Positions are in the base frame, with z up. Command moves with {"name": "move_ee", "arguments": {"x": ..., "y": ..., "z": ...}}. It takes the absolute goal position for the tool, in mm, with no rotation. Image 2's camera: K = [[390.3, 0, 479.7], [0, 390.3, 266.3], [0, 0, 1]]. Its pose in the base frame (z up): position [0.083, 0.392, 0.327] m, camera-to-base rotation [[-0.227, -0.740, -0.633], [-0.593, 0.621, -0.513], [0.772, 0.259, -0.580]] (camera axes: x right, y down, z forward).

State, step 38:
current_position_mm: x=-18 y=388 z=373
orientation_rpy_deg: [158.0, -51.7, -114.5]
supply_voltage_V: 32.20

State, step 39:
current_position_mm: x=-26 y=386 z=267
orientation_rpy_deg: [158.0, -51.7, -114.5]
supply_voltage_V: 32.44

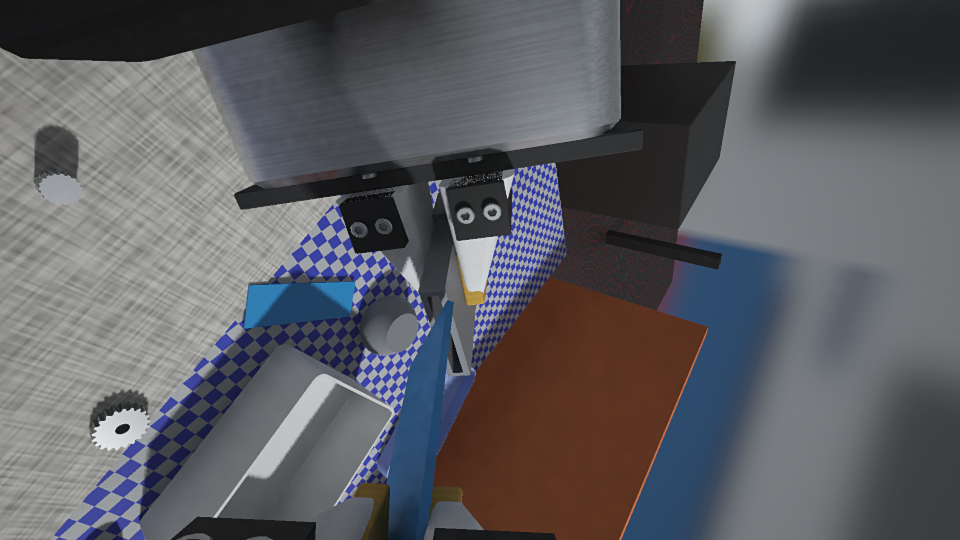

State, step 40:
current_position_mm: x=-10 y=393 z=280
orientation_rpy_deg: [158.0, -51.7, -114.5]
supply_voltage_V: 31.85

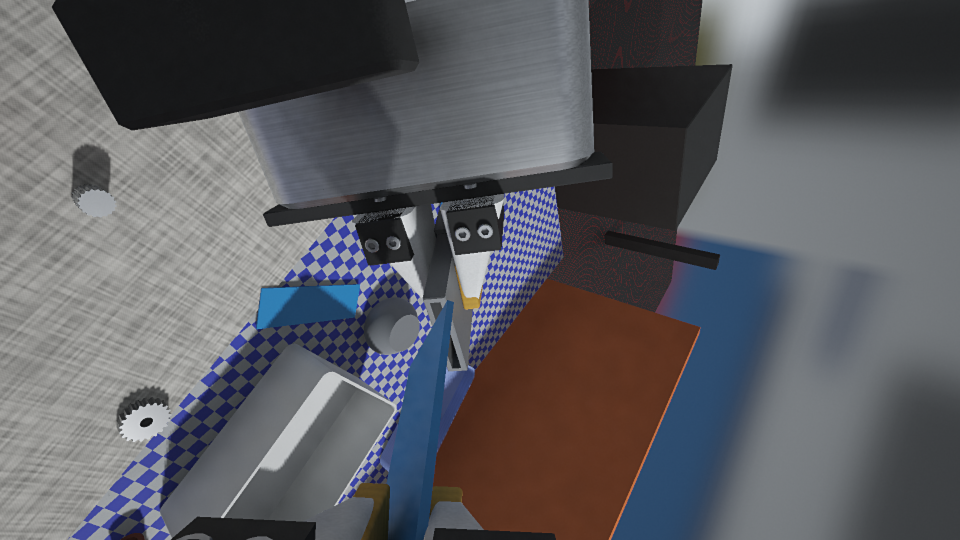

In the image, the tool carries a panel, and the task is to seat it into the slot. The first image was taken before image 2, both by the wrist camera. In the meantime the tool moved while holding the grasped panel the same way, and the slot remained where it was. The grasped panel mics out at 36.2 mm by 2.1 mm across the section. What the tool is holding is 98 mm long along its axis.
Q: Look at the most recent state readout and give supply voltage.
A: 31.85 V
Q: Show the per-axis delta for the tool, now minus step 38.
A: x=8 y=5 z=-93
